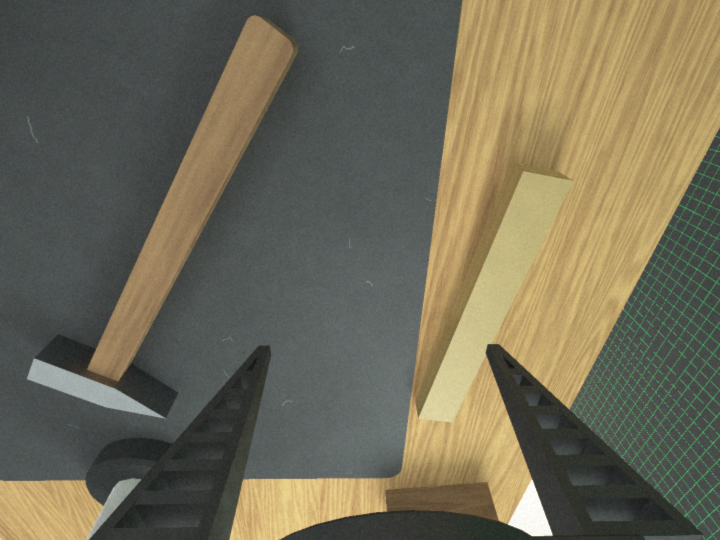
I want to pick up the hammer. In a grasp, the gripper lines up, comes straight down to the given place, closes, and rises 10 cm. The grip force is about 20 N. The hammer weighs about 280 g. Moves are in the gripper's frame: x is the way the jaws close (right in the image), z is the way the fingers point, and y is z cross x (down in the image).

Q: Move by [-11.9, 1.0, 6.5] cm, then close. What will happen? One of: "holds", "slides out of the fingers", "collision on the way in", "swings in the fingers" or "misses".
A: swings in the fingers

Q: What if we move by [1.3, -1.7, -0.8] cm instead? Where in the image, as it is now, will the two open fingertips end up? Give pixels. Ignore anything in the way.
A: [297, 330] and [537, 329]

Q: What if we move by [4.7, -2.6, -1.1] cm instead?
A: [391, 314] and [643, 313]

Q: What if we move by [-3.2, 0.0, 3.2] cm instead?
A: [215, 303] and [399, 302]

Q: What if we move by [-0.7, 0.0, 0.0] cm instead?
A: [253, 350] and [469, 348]
